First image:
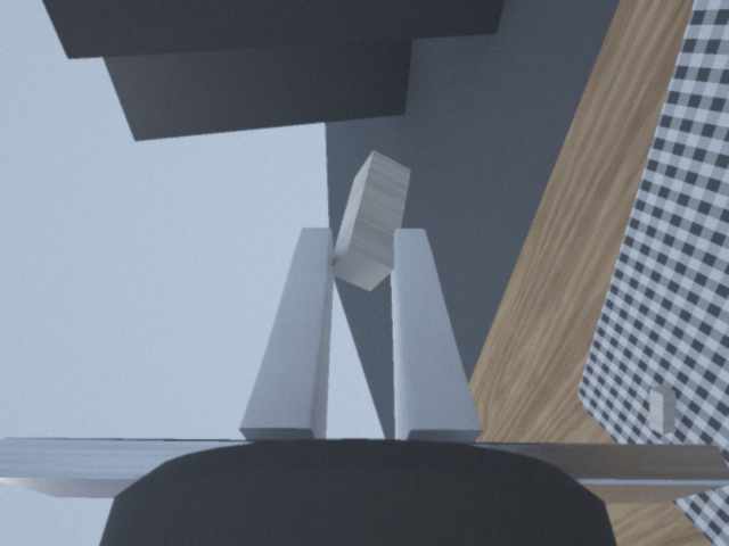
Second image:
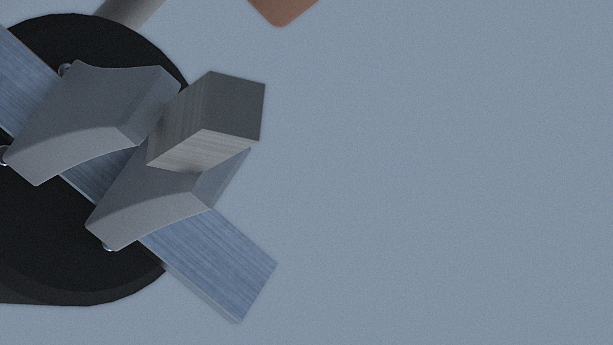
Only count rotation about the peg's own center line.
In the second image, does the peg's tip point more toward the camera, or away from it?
Toward
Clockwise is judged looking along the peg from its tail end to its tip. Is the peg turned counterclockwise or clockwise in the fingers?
Clockwise
